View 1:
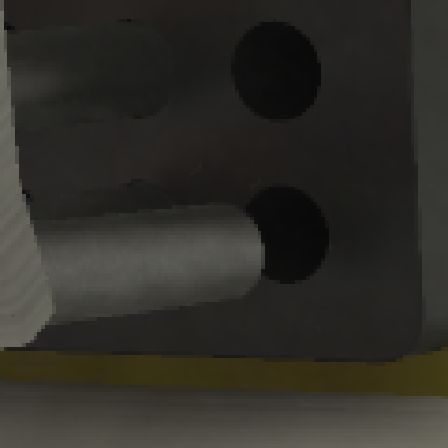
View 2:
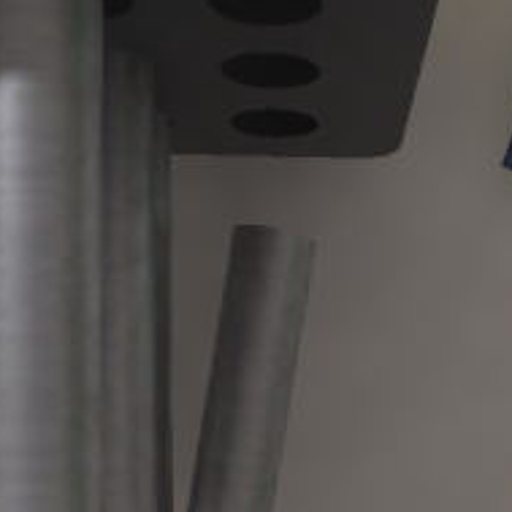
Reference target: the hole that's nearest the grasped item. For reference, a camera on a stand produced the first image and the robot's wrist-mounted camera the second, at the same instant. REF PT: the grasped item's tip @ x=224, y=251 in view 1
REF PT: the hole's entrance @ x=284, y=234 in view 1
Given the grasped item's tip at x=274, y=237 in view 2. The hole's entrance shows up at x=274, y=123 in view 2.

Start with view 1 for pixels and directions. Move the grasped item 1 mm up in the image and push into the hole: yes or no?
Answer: No. Tilt the grasped item's back end 2° down in the image and 9° towards the camera, pivoting on its tip. Then make that move, and push it straight in.
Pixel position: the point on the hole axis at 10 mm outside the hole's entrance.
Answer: x=248, y=241
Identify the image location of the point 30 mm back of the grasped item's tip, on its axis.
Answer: x=75, y=270
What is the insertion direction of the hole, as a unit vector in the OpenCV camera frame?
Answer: [0.28, -0.23, 0.93]
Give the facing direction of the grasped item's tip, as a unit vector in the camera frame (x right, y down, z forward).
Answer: [0.44, -0.20, 0.88]
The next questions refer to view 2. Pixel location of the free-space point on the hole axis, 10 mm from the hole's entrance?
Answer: x=274, y=191
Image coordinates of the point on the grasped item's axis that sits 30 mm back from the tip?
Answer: x=242, y=434
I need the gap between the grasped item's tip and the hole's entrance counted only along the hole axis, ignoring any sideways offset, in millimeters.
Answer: 17 mm
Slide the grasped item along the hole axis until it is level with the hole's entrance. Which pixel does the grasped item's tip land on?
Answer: x=274, y=125
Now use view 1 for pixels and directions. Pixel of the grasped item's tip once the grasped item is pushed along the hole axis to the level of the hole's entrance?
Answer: x=284, y=240
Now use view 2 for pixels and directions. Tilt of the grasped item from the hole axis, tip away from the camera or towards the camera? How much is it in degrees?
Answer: 0°
